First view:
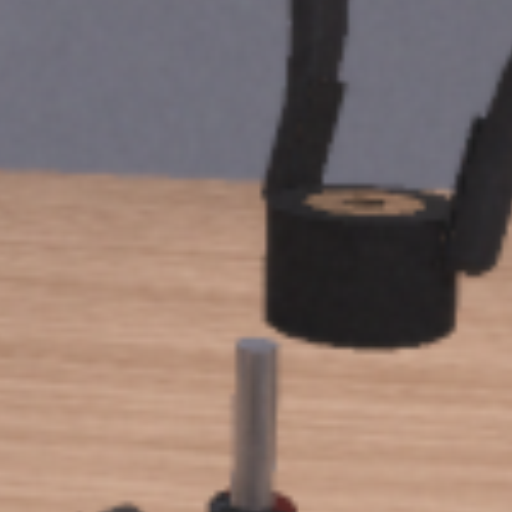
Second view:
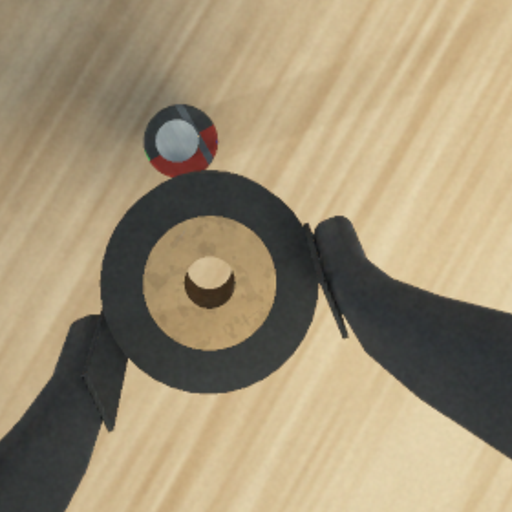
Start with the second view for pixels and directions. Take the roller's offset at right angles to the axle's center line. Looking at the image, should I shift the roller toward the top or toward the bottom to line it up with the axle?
Shift it toward the top of the image.

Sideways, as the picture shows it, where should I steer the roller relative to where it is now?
Further left

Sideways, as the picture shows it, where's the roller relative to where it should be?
Too far right
